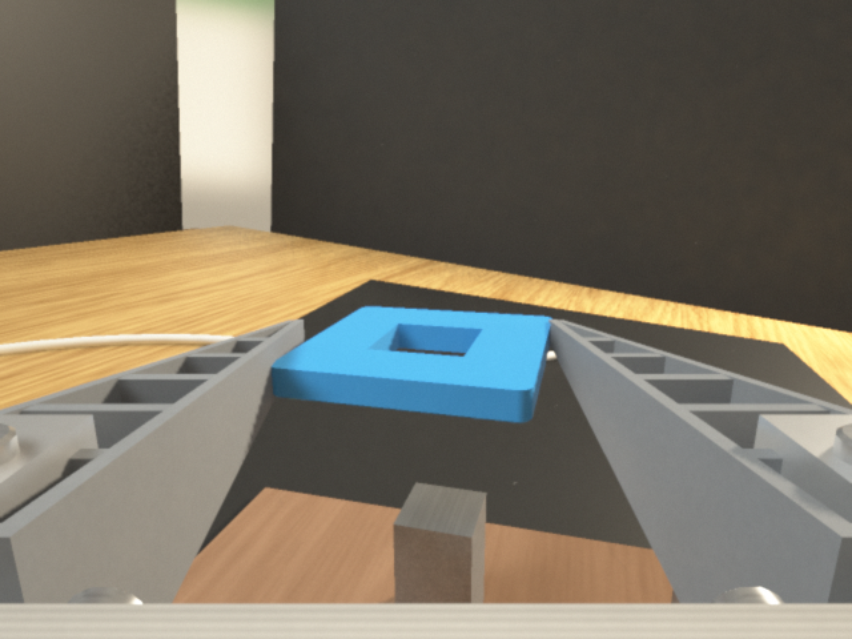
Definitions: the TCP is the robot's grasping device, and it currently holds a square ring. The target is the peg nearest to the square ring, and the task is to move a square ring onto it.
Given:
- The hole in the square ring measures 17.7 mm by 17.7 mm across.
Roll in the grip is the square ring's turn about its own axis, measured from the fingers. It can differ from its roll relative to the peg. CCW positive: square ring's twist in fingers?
-16.0°
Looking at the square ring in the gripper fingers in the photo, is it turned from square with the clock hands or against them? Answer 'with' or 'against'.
with
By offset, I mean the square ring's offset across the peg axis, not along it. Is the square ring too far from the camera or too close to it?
Too far from the camera, by 3.3 mm.
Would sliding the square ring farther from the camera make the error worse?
Yes
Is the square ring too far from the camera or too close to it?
Too far from the camera, by 3.3 mm.
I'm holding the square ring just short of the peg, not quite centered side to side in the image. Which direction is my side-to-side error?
Leftward.
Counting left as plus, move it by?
-2.6 mm
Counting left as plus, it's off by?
2.6 mm
